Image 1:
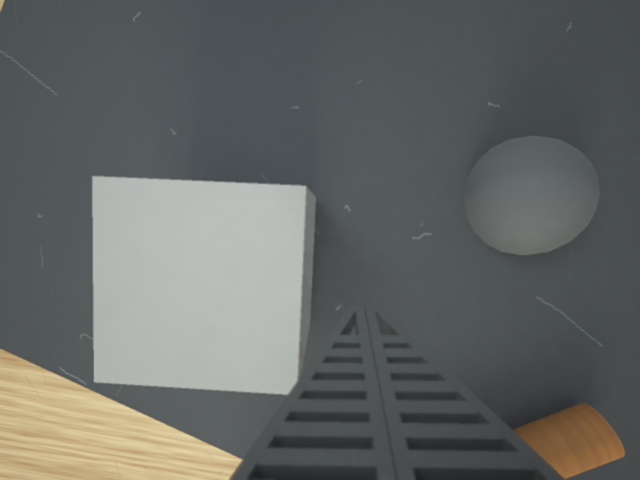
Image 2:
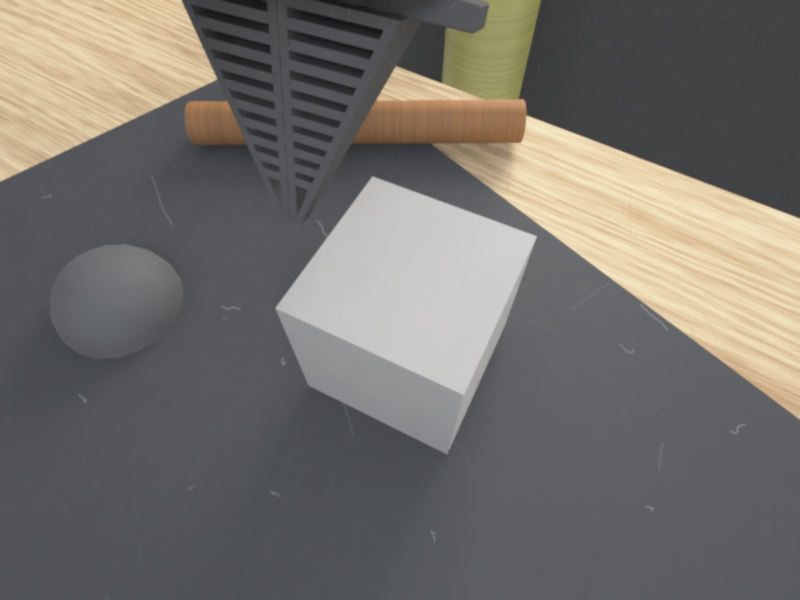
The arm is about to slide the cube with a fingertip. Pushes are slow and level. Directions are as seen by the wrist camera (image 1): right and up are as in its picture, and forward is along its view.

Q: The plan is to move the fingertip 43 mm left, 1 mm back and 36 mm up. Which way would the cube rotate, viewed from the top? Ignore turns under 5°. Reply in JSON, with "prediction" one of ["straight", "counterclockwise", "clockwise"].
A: {"prediction": "counterclockwise"}

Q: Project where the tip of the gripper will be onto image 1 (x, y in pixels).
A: (220, 193)

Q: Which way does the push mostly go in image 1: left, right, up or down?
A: left

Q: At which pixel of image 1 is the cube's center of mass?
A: (229, 269)

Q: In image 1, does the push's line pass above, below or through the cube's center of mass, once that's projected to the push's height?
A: Above it
